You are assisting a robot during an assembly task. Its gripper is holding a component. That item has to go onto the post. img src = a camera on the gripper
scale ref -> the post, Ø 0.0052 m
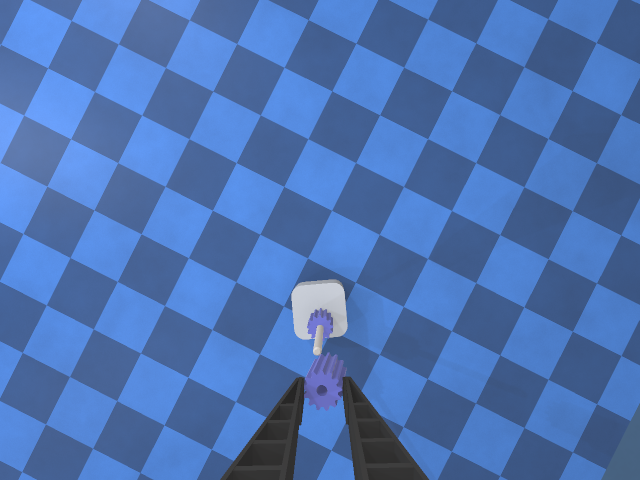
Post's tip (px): [317, 351]
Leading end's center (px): [329, 370]
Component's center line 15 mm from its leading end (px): [324, 383]
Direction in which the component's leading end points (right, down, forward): [0.16, 0.01, 0.99]
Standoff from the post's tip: 9.0 mm
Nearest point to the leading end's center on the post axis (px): [316, 358]
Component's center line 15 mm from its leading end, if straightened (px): [328, 383]
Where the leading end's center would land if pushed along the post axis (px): [329, 363]
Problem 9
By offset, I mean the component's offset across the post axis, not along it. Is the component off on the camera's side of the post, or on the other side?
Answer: the other side
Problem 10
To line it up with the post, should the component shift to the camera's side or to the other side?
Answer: the camera's side
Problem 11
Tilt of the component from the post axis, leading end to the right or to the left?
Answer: Right
